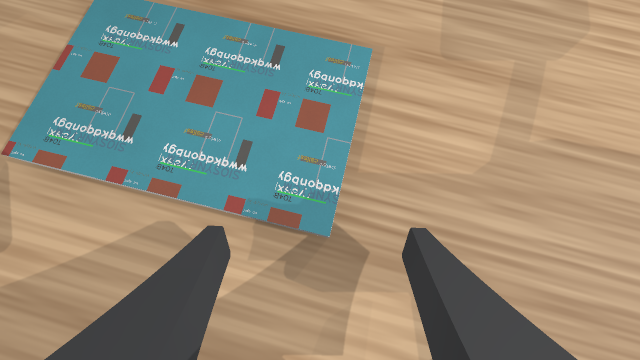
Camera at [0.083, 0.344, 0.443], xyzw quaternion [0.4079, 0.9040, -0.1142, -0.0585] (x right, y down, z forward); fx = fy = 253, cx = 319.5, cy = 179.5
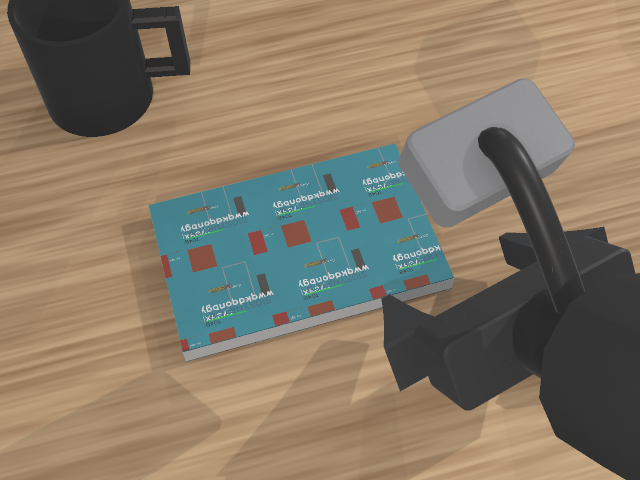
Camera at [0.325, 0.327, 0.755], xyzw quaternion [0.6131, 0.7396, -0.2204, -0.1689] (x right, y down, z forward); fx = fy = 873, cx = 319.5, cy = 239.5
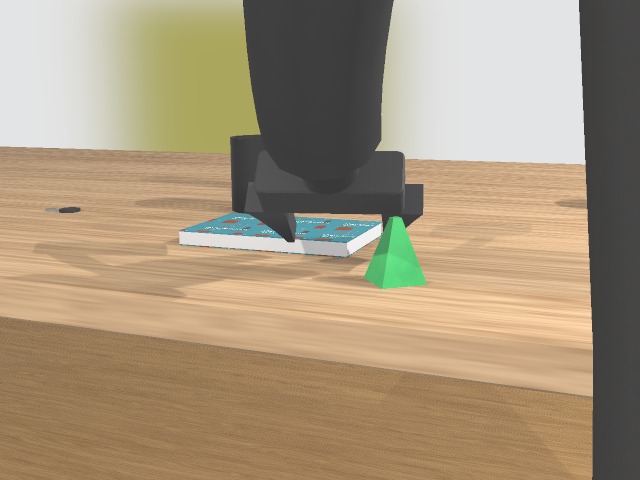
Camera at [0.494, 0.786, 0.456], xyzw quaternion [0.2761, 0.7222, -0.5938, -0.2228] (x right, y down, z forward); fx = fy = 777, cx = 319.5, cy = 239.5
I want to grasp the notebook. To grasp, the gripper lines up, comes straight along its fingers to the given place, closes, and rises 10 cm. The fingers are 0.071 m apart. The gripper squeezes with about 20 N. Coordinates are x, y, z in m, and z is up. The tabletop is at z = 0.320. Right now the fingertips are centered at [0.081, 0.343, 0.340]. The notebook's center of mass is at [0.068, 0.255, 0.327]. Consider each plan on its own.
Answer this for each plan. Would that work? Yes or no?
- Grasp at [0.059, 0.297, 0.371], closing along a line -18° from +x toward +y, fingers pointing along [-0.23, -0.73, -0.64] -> No
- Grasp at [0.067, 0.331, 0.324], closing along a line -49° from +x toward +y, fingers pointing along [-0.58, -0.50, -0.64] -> No
